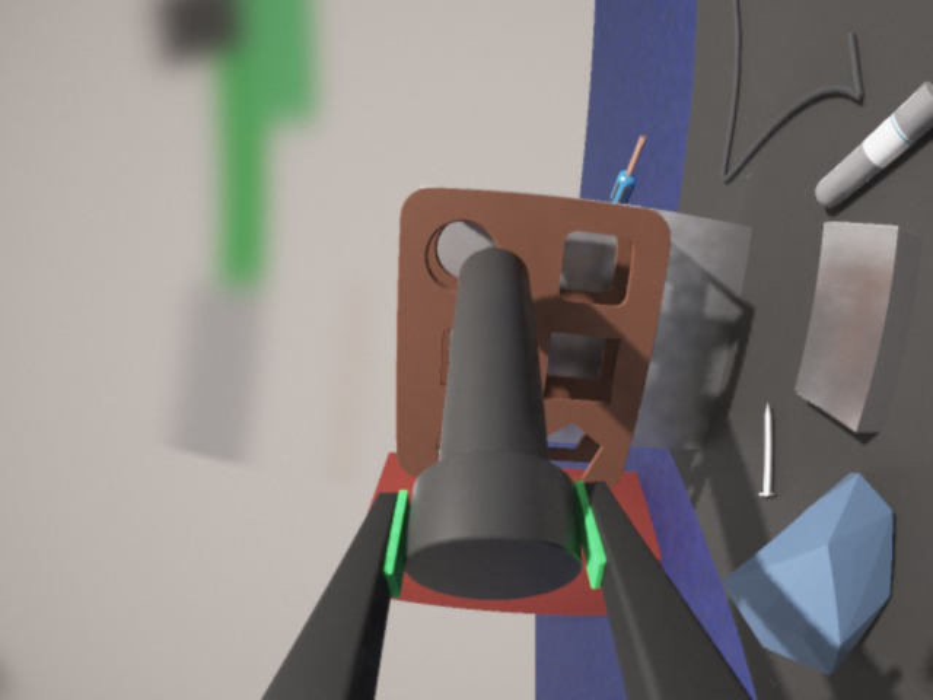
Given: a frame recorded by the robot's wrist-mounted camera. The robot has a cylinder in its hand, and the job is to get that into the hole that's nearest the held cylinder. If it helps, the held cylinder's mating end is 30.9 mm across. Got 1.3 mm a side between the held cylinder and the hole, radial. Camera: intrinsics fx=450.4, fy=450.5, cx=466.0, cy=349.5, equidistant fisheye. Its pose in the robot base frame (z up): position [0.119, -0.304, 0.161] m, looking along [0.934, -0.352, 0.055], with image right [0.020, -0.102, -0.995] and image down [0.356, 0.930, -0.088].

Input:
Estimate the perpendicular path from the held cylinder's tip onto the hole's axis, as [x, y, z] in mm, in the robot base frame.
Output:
[-3.7, -4.4, 15.4]

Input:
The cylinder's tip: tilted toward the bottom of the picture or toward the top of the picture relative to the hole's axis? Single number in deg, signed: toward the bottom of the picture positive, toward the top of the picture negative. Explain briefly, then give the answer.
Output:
Tip at [493, 276]
50 mm back along its center line: [494, 350]
If it were straight, that would be at [490, 302]
The difference has a component of 50.4 px toward the bottom of the picture
At about 2.79 px/mm, that's 50.4 / 2.79 = 18.1 mm
Its tail end leans asin(18.1 / 50) = 21° that way, so its tip points toward the top of the picture
So: -21

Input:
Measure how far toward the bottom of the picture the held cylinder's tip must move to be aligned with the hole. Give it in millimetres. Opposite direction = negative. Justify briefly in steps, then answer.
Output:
Tip at [493, 276], hole at [462, 257]
Gap along the axis ≈ 11.5 mm
Pushed straight in, it lands at [494, 272]
Its miss has a component of 14.2 px toward the bottom of the picture
Scale that way ≈ 2.11 px/mm
Offset = 14.2 / 2.11 = 6.7 mm
So: -6.7

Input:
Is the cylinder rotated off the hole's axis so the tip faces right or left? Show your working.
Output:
Tip at [493, 276]
50 mm back along its center line: [494, 350]
If it were straight, that would be at [490, 302]
The difference has a component of 4.5 px right
At about 2.91 px/mm, that's 4.5 / 2.91 = 1.5 mm
Its tail end leans asin(1.5 / 50) = 2° that way, so its tip points left
So: left

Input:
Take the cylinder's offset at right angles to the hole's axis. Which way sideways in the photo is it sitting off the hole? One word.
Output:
right

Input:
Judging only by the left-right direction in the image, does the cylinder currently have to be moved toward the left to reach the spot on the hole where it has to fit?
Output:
Yes

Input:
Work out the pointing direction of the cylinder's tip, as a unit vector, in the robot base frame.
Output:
[0.48, -0.88, 0.05]

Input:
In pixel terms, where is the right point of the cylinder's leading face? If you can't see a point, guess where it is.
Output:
[524, 276]

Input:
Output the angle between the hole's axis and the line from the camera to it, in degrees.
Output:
9°

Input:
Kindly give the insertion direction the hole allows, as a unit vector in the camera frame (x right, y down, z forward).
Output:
[0.08, -0.33, 0.94]

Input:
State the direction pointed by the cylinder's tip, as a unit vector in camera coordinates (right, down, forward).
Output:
[0.05, -0.65, 0.76]

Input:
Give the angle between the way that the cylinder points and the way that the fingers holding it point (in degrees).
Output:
18°
